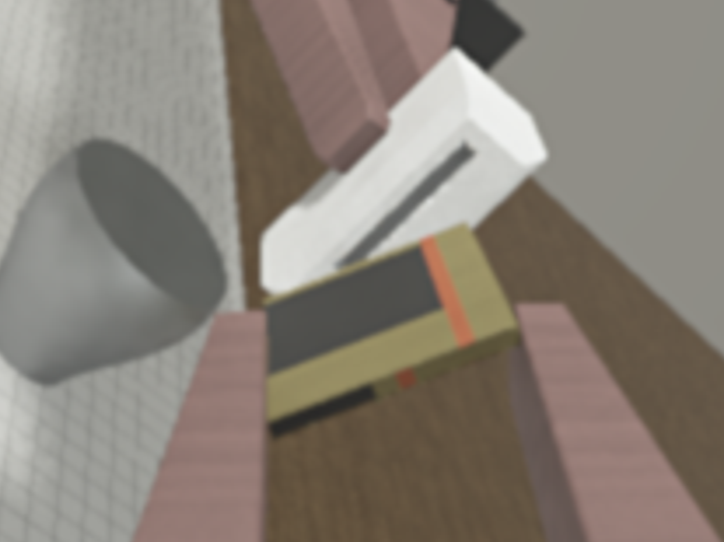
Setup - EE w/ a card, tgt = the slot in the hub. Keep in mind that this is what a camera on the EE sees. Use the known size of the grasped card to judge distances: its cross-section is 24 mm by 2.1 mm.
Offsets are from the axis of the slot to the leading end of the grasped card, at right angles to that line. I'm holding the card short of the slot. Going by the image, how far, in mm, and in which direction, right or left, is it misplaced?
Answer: 5.3 mm, left

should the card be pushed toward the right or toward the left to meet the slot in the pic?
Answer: toward the right

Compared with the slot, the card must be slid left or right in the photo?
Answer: Right

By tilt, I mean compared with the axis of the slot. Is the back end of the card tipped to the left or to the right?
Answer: right

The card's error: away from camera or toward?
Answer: Toward the camera.

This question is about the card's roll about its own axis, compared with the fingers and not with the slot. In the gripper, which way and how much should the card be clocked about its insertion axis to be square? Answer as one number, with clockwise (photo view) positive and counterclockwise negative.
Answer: 20°

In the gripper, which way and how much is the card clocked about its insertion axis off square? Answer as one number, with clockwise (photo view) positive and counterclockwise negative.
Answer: -20°

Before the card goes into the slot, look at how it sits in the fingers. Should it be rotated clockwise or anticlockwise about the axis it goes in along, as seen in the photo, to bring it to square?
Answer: It should be rotated clockwise.

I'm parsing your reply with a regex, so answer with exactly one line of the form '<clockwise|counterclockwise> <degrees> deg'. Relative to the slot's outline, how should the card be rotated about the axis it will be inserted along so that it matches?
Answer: counterclockwise 26 deg

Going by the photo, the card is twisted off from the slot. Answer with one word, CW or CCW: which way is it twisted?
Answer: CW

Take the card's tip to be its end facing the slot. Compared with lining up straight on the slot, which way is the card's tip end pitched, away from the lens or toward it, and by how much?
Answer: Away from the lens, 11°

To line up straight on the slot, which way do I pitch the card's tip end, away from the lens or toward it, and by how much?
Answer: Toward the lens, 11°

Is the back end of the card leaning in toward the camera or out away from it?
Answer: toward
